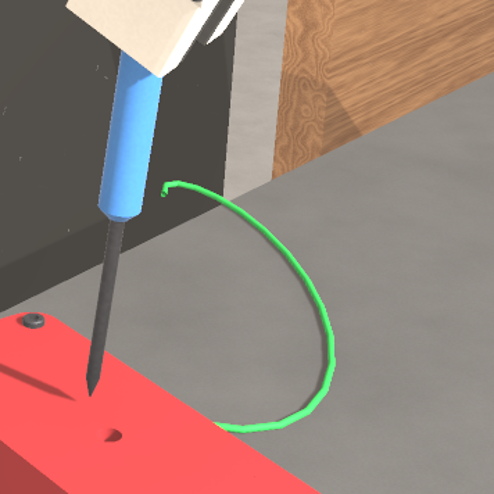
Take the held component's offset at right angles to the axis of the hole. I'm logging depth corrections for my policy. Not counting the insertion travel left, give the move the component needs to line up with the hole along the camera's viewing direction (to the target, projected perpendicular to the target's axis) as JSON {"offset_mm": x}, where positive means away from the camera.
{"offset_mm": -10.2}
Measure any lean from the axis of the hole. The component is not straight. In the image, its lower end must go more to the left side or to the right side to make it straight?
right
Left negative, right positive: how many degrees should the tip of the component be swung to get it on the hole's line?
5°
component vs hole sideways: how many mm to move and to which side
3.9 mm, right
